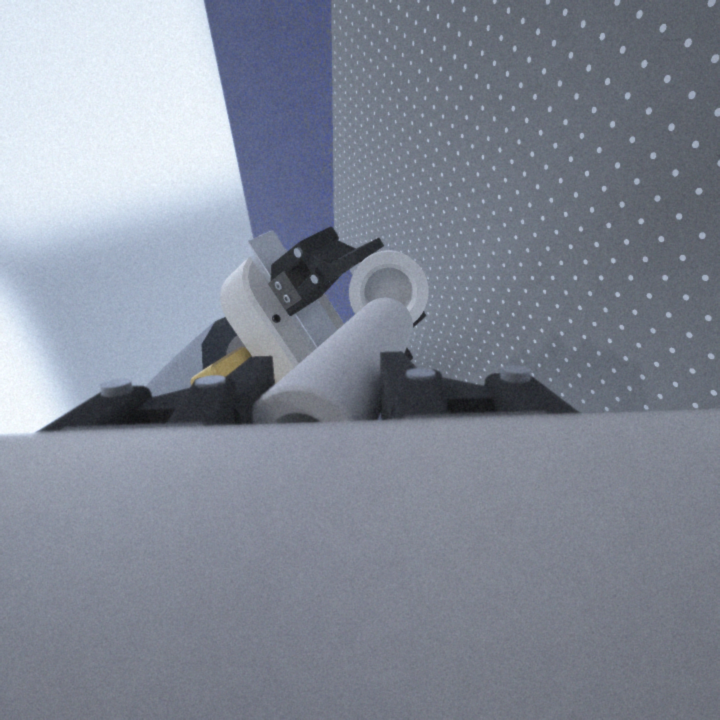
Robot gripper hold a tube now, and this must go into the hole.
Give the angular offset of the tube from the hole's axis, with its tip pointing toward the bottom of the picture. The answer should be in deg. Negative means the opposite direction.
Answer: 0
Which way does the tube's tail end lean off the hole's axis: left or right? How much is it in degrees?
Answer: Left, 9°
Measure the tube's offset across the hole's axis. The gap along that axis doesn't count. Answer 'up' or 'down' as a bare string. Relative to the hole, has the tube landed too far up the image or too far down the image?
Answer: down
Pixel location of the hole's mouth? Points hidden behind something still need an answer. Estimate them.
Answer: [388, 292]
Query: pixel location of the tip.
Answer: [385, 325]
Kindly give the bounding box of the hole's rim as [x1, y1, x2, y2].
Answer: [364, 268, 412, 316]
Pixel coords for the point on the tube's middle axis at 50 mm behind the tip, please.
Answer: [360, 360]
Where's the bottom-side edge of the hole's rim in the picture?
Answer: [388, 316]
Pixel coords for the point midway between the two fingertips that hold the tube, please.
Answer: [328, 403]
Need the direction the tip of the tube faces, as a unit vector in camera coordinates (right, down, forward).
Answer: [0.20, -0.27, 0.94]
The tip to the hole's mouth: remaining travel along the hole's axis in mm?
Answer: Can't tell exactly when looking along the axis: about 26 to 47 mm. A side view would settle it.
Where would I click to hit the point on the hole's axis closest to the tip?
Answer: [390, 303]
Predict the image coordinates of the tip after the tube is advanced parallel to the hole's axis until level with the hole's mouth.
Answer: [383, 311]
